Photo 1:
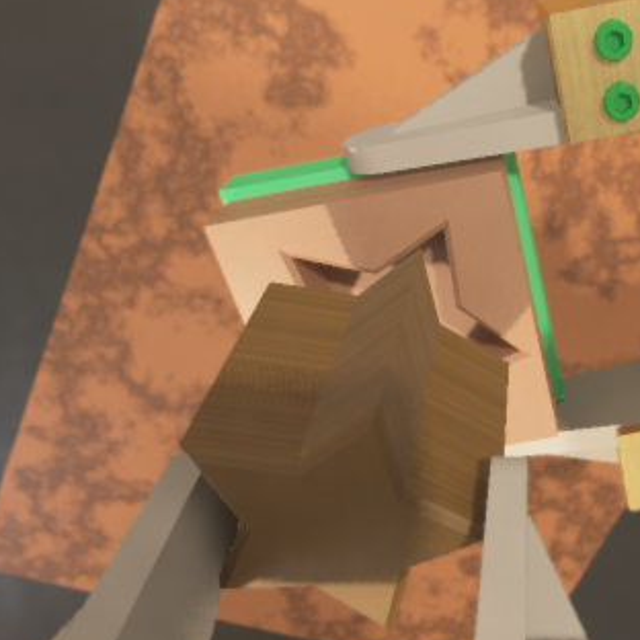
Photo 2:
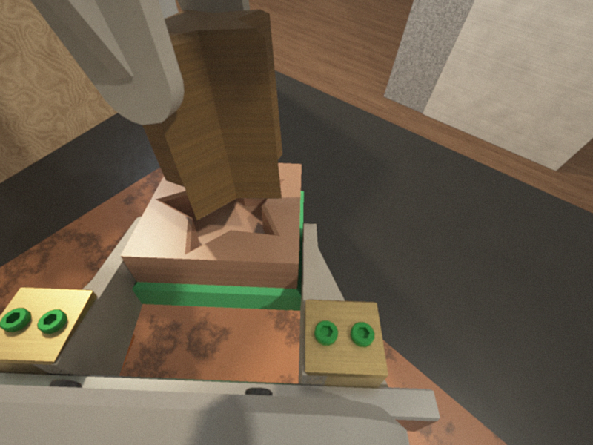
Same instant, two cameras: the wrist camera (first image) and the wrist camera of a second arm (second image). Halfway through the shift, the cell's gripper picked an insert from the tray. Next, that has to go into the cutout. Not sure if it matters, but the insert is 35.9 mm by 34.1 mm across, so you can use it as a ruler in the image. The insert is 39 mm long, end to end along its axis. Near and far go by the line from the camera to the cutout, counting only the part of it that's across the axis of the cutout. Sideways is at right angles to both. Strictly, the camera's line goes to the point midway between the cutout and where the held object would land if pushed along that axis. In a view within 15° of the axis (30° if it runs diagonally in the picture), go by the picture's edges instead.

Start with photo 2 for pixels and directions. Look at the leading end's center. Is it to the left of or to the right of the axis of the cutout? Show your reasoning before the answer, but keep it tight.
Leading end at (230, 180), cutout at (225, 202)
Gap along the axis ≈ 9.0 mm
Pushed straight in, it lands at (234, 202)
Its miss has a component of 8.3 px to the right
Scale that way ≈ 3.23 px/mm
Offset = 8.3 / 3.23 = 2.6 mm
Answer: right

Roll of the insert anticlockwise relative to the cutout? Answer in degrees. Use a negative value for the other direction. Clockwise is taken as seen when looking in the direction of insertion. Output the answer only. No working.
3

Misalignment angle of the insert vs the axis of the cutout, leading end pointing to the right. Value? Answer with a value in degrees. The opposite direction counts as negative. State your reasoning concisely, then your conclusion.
Leading end at (230, 180)
30 mm back along its center line: (204, 71)
If it were straight, that would be at (214, 73)
The difference has a component of 9.3 px to the left
At about 4.58 px/mm, that's 9.3 / 4.58 = 2.0 mm
Its tail end leans asin(2.0 / 30) = 4° that way, so its leading end points to the right
Answer: 4

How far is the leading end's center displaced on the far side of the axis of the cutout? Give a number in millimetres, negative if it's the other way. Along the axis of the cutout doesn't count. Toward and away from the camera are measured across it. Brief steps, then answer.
Photo 2: leading end at (230, 180), cutout at (225, 202)
Photo 1: leading end at (384, 351), cutout at (396, 340)
Let g be the gap along the axis, d the offset away from photo 2's camera, and s the offset to the right in photo 2
s ≈ 2.6 mm
In photo 2 it looks 6.1 mm out along the axis: 0.75 g + 0.66 d - 0.01 s = 6.1
In photo 1 it looks -1.3 mm across the axis (right is positive): -0.69 d - 0.72 s = -1.3
Solving: g = 8.9 mm, d = -0.8 mm
Answer: -0.8

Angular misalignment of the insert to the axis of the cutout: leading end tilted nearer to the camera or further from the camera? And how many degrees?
4° nearer

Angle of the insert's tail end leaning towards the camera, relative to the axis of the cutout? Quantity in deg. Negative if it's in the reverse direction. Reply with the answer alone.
-4
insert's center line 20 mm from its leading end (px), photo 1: (362, 431)
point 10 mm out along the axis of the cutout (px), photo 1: (388, 369)
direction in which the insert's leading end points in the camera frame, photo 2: [0.05, 0.72, 0.69]
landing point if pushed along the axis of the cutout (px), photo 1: (392, 326)

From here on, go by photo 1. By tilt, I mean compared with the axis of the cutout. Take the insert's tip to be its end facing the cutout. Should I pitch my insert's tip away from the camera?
Yes.

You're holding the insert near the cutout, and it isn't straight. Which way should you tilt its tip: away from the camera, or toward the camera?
away

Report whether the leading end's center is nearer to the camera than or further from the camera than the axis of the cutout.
nearer

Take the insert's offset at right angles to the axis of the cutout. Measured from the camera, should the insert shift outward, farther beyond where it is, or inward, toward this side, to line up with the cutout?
Outward
